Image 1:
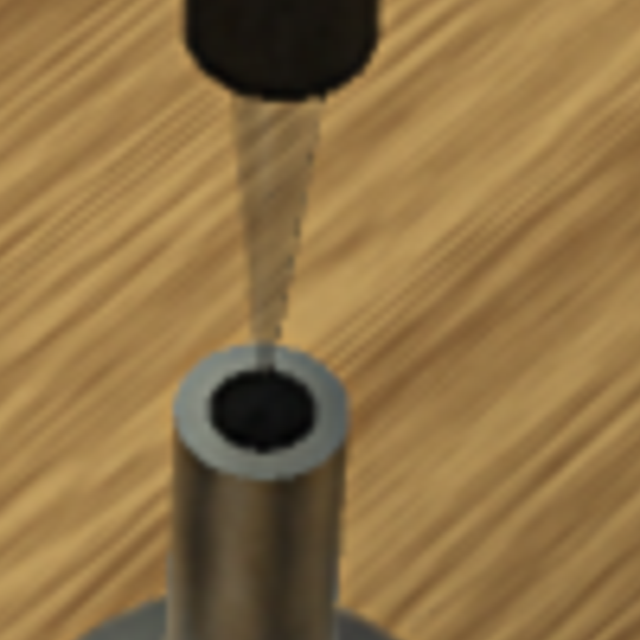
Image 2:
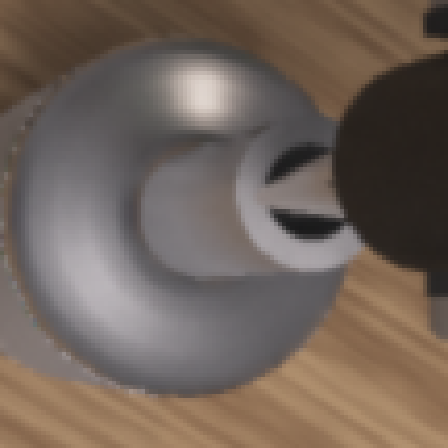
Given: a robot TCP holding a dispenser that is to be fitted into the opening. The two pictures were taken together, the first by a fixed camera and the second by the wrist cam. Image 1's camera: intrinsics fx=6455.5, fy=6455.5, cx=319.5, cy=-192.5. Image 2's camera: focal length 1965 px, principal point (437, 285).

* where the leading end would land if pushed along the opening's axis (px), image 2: (263, 197)
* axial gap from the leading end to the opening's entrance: 0.0002 m
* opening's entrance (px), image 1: (262, 410)

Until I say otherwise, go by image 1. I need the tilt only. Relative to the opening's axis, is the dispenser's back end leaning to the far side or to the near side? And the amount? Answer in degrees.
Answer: near side, 1.3°
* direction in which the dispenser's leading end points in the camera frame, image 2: [-0.38, 0.01, 0.93]
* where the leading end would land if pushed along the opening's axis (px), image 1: (264, 366)
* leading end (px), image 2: (264, 197)
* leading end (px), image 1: (264, 365)
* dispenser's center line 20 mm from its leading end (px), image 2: (337, 184)
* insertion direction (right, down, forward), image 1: [-0.04, 0.71, 0.70]

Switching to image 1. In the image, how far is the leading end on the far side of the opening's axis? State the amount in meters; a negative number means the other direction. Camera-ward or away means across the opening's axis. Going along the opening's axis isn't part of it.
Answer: 0.0046

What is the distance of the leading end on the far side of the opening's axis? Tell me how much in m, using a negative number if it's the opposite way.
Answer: 0.0046
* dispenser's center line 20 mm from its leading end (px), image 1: (272, 203)
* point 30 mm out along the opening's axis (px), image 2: (427, 170)
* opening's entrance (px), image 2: (311, 192)
